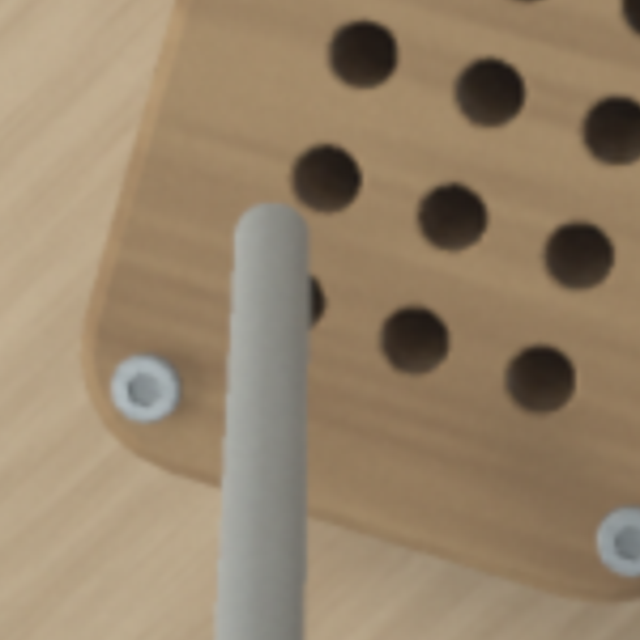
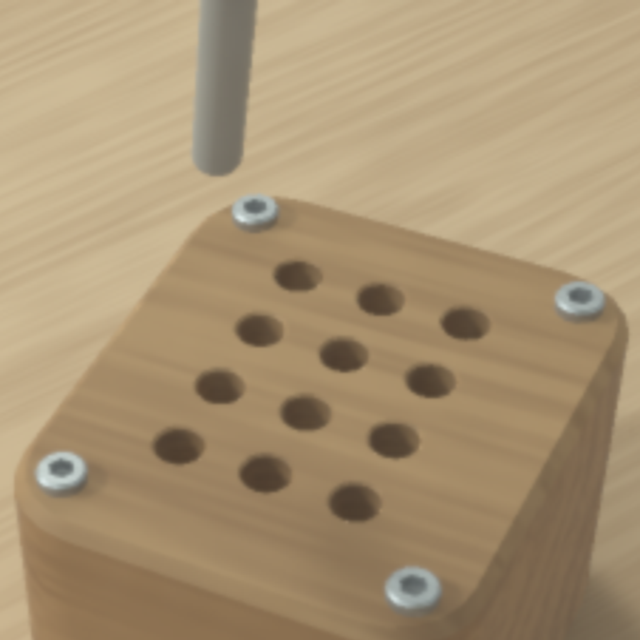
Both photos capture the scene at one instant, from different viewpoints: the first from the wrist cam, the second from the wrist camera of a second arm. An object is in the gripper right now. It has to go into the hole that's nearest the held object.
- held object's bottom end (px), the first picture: (272, 235)
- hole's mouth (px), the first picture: (327, 179)
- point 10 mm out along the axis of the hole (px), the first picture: (307, 199)
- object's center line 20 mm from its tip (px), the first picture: (266, 420)
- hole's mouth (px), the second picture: (221, 385)
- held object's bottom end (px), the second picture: (217, 154)
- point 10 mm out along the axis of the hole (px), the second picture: (219, 299)
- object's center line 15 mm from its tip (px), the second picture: (225, 44)
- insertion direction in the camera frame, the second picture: [0.07, 0.64, 0.76]
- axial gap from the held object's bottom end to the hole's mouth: 25.3 mm
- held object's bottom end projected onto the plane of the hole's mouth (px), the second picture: (221, 385)
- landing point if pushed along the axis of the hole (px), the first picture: (327, 179)

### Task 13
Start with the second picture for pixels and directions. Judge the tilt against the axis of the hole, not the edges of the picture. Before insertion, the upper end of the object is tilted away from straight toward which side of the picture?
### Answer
Right

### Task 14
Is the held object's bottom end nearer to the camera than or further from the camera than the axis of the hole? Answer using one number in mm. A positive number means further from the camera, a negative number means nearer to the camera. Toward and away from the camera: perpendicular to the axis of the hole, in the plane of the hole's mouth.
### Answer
0.0

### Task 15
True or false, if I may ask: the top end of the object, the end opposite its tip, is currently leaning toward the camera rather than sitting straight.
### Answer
True

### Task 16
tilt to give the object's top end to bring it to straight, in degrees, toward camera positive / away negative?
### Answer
-21.4°
